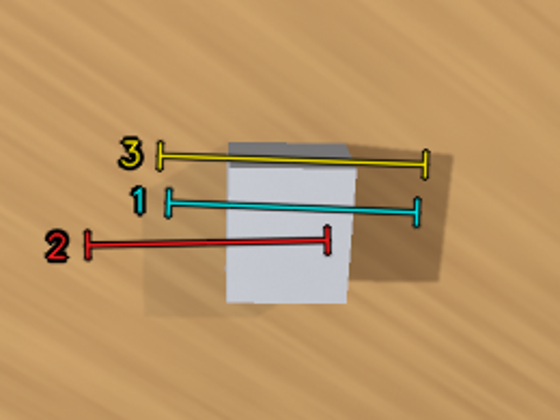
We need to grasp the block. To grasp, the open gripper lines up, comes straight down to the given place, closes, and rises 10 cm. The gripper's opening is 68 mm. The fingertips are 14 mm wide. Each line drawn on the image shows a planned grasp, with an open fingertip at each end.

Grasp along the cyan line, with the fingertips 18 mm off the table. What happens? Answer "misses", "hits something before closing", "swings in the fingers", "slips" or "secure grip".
secure grip
